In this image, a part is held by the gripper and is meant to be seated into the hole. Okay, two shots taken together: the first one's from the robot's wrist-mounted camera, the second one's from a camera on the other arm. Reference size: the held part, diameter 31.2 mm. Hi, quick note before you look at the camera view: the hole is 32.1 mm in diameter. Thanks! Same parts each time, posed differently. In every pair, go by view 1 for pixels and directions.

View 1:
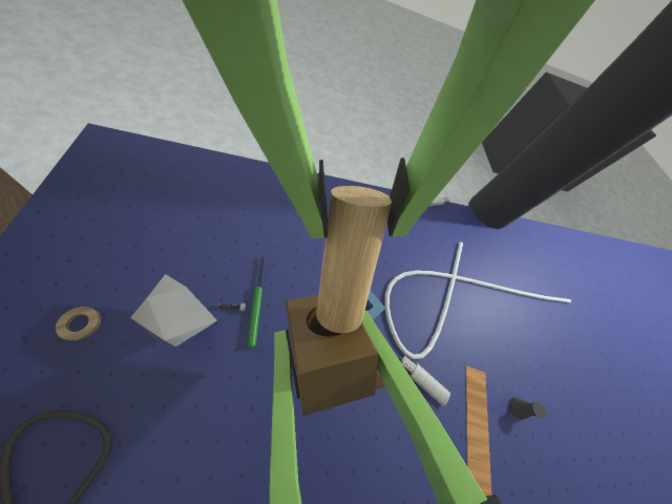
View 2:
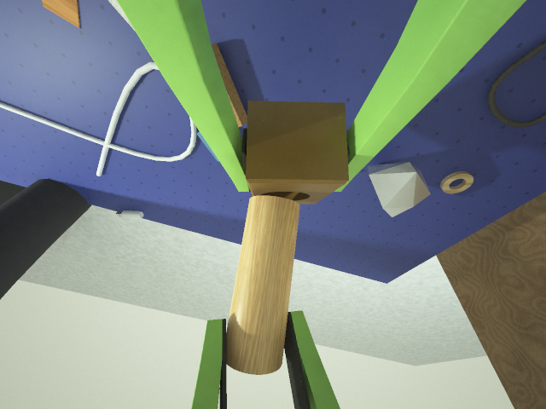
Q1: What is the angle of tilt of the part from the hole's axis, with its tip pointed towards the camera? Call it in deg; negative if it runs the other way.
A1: -3
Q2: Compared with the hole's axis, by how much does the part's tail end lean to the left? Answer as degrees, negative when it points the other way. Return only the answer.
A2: -9
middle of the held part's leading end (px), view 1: (339, 314)
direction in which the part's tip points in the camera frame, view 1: [-0.13, 0.85, 0.51]
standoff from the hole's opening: 4.7 mm

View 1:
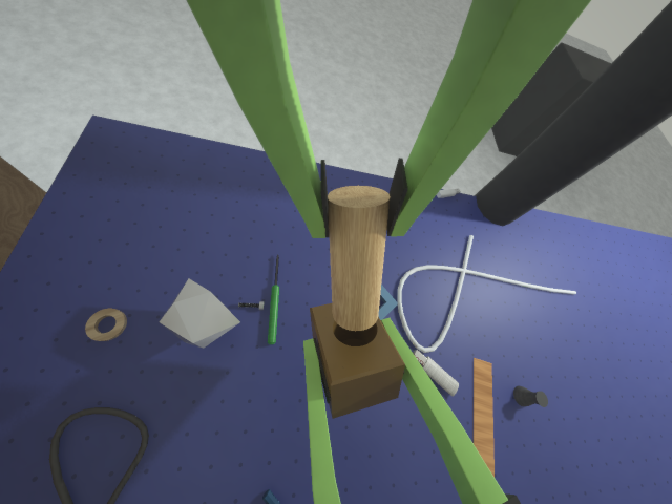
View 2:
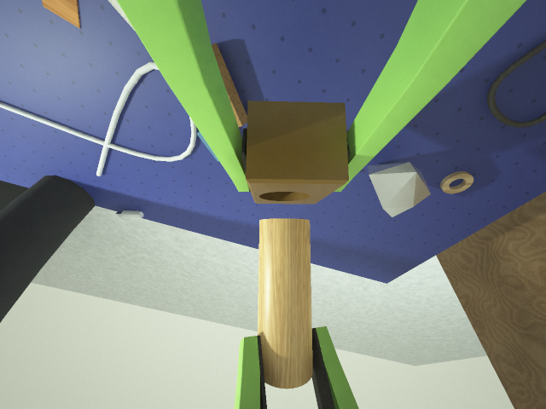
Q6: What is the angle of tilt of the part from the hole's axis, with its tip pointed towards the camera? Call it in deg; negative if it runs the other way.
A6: 0
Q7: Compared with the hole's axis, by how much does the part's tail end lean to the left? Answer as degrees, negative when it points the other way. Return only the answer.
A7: 0
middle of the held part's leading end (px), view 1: (355, 312)
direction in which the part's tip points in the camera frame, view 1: [0.02, 0.84, 0.54]
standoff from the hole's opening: 15.0 mm
